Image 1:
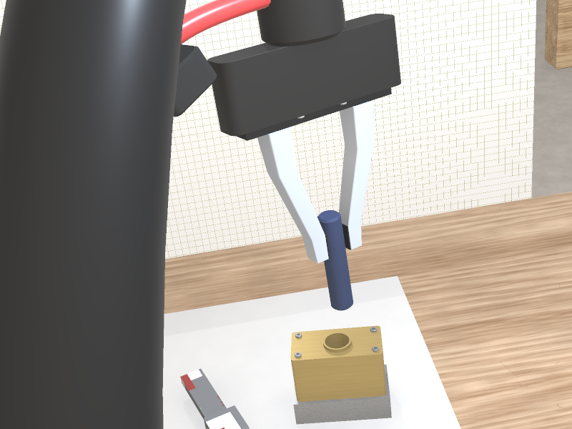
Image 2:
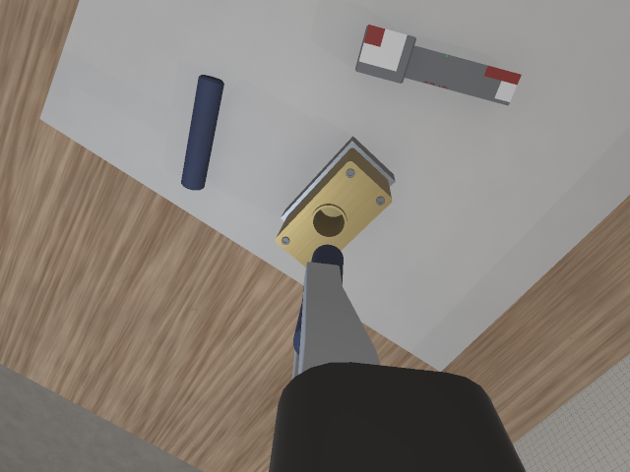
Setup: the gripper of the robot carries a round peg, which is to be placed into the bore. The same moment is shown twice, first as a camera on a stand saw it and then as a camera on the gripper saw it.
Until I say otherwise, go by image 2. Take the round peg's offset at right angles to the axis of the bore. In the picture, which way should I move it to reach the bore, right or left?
left
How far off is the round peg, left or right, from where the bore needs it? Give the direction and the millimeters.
3.8 mm right
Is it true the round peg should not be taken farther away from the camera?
Yes
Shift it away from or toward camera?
Toward
